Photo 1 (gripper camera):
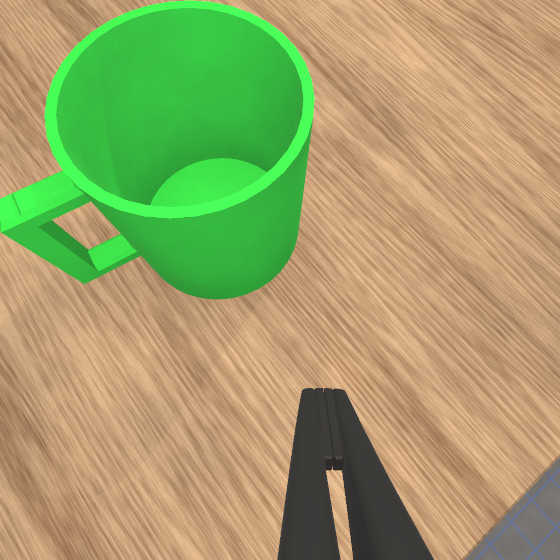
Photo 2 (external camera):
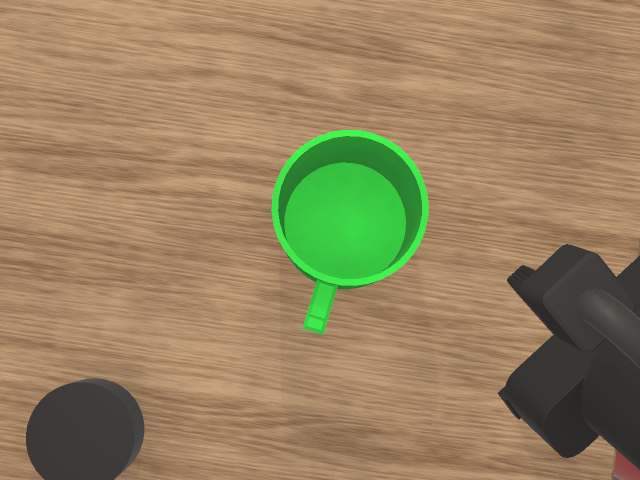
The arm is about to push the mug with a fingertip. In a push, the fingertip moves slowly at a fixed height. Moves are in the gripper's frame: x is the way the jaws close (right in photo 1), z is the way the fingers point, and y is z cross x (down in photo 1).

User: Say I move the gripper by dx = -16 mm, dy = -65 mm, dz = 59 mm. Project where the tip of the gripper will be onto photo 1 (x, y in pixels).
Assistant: [277, 146]

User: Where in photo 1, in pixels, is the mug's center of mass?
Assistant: [196, 192]

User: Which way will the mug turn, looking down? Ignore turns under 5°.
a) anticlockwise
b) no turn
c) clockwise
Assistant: a
